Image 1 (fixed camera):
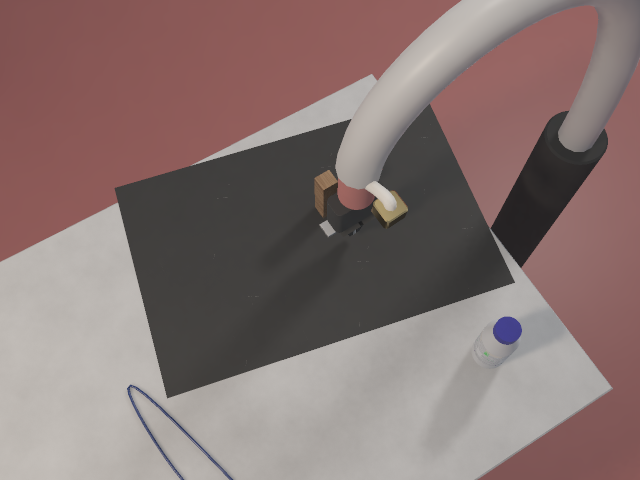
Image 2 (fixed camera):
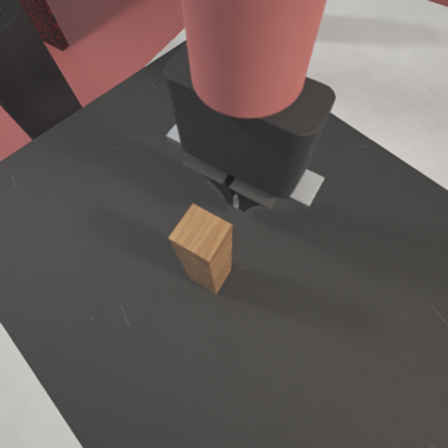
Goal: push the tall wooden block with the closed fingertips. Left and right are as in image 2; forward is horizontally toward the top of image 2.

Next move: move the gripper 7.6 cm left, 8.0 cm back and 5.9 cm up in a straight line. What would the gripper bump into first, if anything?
The tall wooden block
